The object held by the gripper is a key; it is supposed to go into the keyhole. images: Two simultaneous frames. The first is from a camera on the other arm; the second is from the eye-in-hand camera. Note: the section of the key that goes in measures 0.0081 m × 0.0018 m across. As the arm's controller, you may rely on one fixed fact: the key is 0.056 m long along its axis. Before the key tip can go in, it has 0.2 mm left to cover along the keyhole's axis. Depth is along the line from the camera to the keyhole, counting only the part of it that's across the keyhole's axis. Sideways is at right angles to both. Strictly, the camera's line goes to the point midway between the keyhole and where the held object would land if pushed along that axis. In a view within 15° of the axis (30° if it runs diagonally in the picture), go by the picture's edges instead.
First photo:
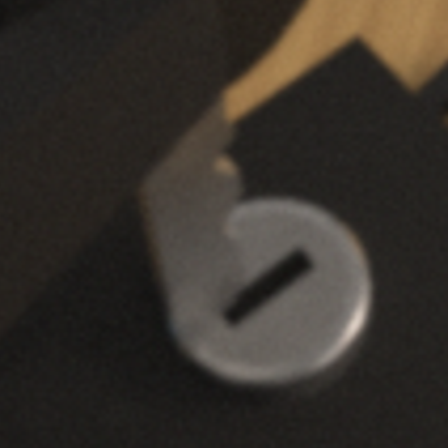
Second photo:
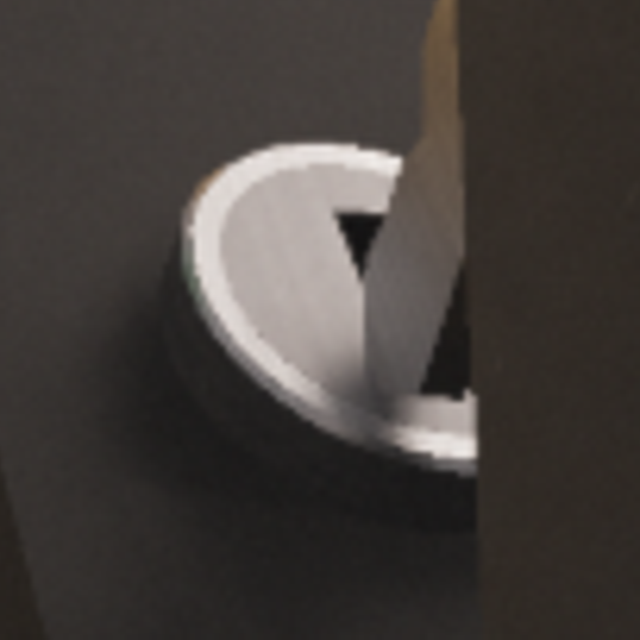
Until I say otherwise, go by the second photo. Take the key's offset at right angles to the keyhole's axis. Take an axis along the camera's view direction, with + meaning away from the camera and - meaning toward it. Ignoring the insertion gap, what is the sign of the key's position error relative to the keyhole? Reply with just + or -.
-
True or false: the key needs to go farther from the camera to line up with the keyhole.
True
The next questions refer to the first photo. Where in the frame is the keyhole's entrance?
(266, 287)
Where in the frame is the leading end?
(214, 304)
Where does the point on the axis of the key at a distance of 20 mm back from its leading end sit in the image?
(189, 173)
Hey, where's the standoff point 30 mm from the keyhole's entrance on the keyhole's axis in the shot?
(230, 98)
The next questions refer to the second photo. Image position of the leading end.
(393, 370)
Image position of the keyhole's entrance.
(393, 293)
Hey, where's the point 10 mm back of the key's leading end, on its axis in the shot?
(450, 195)
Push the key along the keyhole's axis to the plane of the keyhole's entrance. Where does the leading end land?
(392, 374)
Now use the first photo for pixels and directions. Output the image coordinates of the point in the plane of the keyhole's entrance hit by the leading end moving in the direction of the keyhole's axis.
(214, 305)
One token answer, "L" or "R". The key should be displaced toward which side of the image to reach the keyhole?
R
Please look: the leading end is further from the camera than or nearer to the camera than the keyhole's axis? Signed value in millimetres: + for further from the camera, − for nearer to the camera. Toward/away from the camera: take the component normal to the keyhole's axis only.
-0.5
